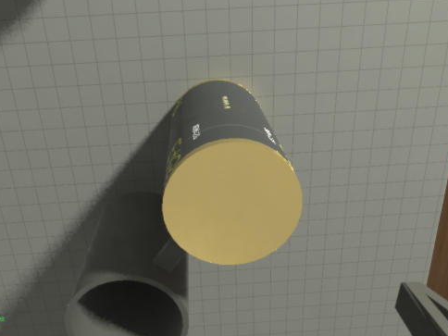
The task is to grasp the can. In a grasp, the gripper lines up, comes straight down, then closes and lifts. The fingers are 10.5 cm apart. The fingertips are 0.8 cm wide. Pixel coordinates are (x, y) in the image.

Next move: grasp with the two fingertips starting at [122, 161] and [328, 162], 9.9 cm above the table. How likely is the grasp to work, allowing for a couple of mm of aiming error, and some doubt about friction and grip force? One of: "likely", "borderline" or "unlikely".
borderline
